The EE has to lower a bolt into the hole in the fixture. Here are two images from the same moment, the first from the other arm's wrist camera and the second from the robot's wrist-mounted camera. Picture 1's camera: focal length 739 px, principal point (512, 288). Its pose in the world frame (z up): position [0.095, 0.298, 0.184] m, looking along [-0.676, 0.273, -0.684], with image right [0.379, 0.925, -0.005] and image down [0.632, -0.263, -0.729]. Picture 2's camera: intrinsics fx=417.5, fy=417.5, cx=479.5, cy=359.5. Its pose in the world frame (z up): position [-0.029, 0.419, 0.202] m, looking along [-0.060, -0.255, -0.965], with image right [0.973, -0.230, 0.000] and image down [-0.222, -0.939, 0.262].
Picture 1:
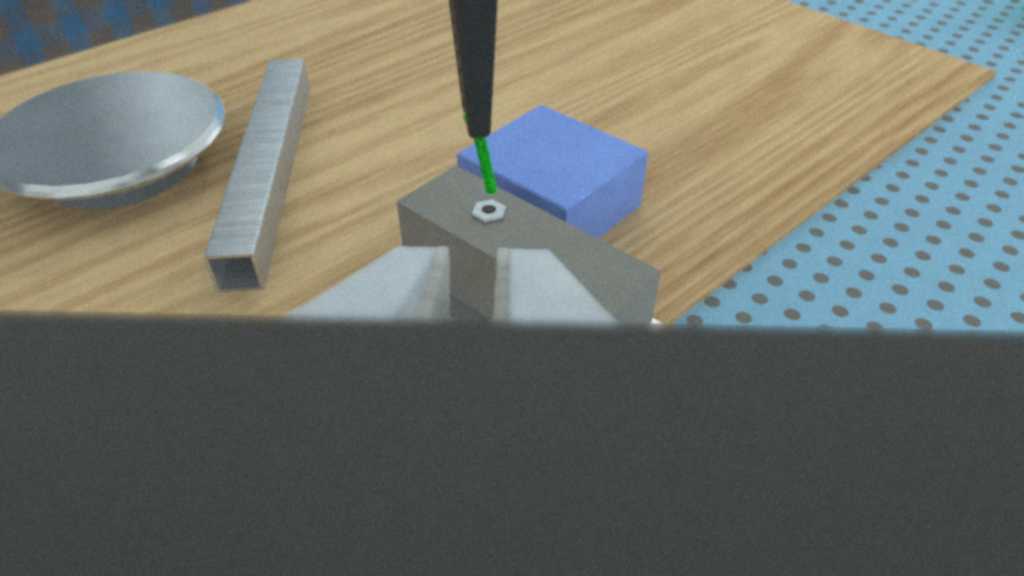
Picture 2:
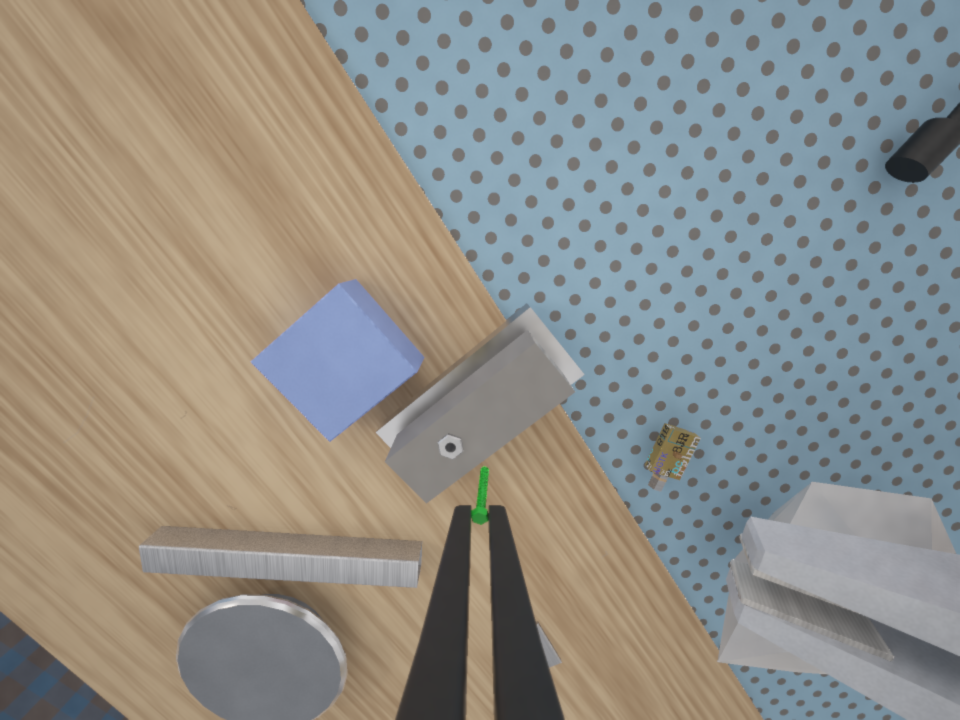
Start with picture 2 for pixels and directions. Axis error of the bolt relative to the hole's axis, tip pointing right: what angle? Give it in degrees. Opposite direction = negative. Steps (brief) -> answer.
Tip at (484, 469)
20 mm back along its center line: (480, 514)
If it were straight, that would be at (485, 505)
The difference has a component of 4.8 px left
At about 3.46 px/mm, that's 4.8 / 3.46 = 1.4 mm
Its back end leans asin(1.4 / 20) = 4° that way, so its tip points right
Answer: +4
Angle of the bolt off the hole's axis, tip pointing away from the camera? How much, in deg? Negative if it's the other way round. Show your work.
Tip at (484, 469)
20 mm back along its center line: (480, 514)
If it were straight, that would be at (485, 505)
The difference has a component of 9.6 px away from the camera
At about 3.02 px/mm, that's 9.6 / 3.02 = 3.2 mm
Its back end leans asin(3.2 / 20) = 9° that way, so its tip points towards the camera
Answer: -9
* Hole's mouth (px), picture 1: (488, 209)
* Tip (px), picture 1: (491, 191)
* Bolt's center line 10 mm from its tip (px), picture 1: (483, 156)
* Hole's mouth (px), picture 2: (450, 447)
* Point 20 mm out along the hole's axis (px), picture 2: (446, 476)
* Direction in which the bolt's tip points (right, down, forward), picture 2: [0.08, -0.41, 0.91]
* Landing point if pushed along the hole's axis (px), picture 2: (484, 449)
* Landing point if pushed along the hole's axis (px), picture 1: (493, 238)
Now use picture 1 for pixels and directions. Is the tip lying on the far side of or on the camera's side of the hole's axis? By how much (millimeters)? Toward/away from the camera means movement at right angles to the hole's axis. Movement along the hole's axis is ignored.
Camera's side, 12.4 mm
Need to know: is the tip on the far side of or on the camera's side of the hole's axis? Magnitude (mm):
Camera's side, 12.4 mm
